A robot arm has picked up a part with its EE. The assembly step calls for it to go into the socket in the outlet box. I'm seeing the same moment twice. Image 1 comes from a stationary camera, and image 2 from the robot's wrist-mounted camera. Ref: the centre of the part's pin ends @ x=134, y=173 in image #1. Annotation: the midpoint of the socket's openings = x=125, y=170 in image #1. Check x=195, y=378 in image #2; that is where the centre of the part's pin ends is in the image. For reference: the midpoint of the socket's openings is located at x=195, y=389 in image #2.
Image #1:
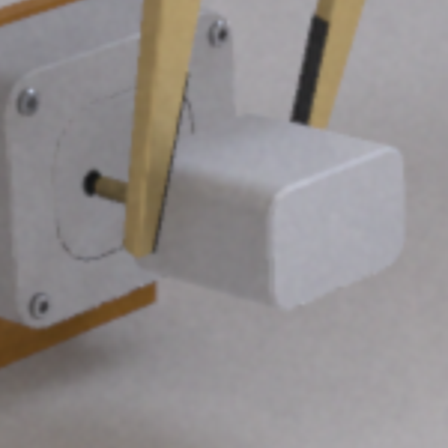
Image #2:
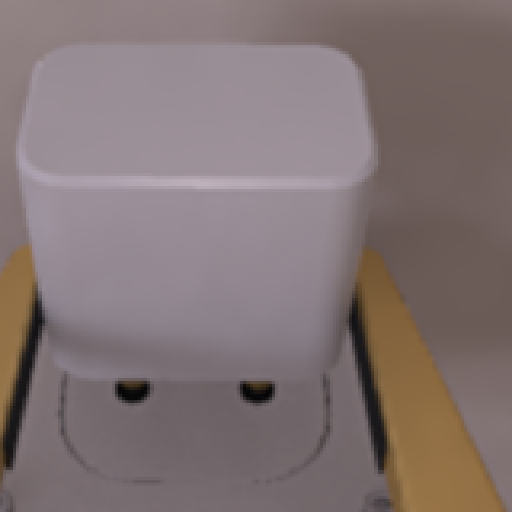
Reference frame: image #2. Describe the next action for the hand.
It's lined up and straight, so push it straight in.
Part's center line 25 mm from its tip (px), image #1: x=227, y=198
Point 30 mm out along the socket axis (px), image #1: x=237, y=199
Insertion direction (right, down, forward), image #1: [-0.69, -0.22, 0.69]
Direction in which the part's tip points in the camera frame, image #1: [-0.68, -0.23, 0.70]
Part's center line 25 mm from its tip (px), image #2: x=196, y=272
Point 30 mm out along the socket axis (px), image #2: x=194, y=261
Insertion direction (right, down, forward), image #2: [0.01, 0.75, 0.66]
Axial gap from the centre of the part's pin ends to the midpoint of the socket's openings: 3 mm
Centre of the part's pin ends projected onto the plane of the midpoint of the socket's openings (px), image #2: x=195, y=388
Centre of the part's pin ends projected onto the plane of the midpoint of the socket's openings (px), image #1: x=124, y=171
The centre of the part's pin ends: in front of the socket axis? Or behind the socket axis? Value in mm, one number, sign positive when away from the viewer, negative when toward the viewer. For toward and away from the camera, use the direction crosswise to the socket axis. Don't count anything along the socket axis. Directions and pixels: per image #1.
0
